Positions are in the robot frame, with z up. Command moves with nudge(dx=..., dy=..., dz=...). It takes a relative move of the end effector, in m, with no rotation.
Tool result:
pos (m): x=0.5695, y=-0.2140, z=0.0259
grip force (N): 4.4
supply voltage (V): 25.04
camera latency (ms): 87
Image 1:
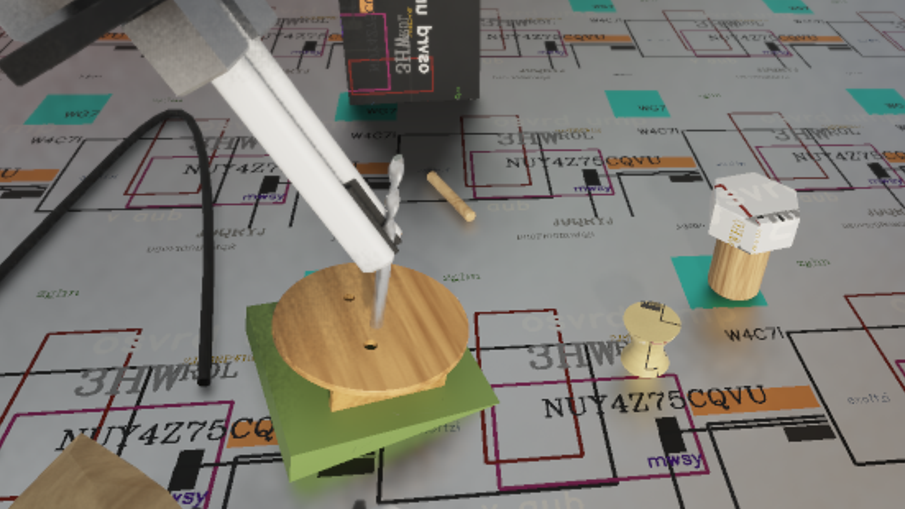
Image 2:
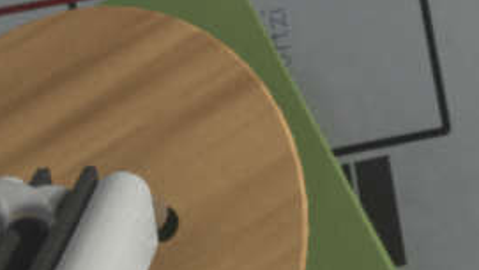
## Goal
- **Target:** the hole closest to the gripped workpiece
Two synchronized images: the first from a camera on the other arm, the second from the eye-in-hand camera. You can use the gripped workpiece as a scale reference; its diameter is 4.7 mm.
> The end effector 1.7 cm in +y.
nudge(dx=0.0000, dy=0.0170, dz=0.0000)
